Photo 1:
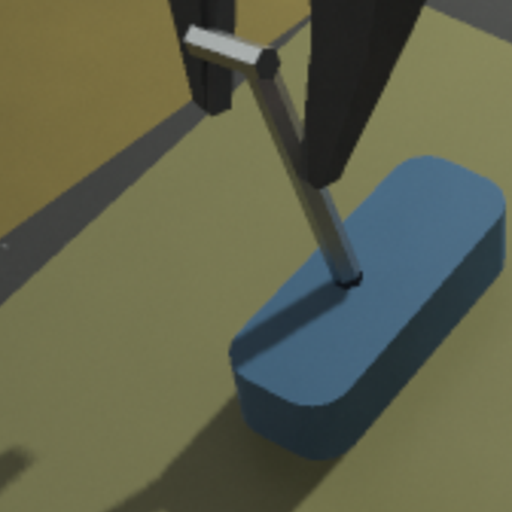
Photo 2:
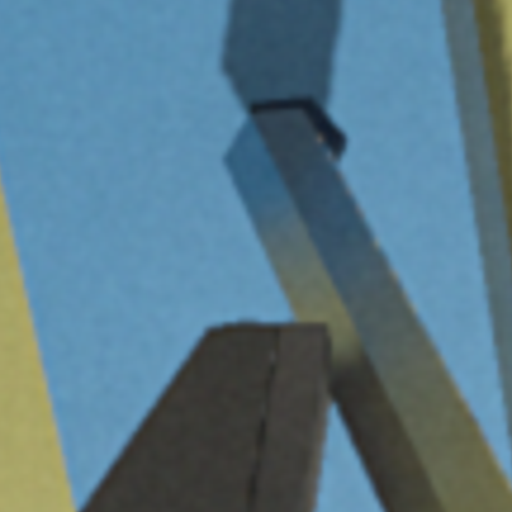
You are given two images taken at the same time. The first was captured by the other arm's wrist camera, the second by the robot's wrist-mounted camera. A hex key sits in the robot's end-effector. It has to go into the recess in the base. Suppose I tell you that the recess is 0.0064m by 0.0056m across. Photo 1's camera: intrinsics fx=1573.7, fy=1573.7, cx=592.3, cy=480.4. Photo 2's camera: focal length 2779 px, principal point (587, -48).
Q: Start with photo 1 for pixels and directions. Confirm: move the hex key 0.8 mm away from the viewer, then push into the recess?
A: Not yet. Swing the hex key's back end 13° to the right and 11° toward the viewer, pivoting on its tip. Turn it 9° anticlockwise, as seen from its back end. Then make that move, and guide it straight in.
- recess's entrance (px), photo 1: (347, 277)
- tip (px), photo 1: (347, 274)
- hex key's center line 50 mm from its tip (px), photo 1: (251, 48)
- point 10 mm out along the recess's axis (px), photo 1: (343, 242)
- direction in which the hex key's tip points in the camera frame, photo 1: [0.21, 0.67, 0.71]
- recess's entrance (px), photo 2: (290, 146)
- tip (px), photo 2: (274, 151)
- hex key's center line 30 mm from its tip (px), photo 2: (407, 417)
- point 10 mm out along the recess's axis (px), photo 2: (270, 232)
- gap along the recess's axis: 1.8 mm
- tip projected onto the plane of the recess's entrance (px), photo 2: (278, 137)
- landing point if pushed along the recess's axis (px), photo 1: (348, 281)
